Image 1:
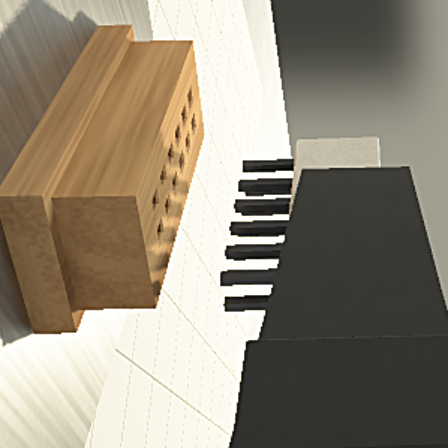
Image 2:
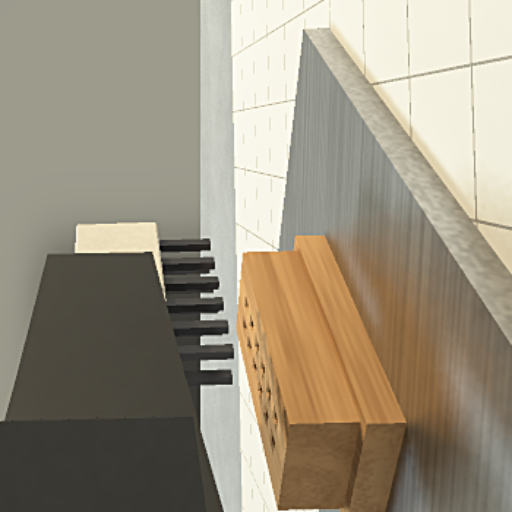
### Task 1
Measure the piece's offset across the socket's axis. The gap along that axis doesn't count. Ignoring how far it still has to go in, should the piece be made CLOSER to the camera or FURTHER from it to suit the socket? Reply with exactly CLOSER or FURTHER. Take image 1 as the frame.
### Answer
CLOSER

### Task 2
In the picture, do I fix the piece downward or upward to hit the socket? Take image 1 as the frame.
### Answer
Fix it upward in the picture.

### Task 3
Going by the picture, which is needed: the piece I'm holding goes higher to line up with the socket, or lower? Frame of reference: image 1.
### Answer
higher
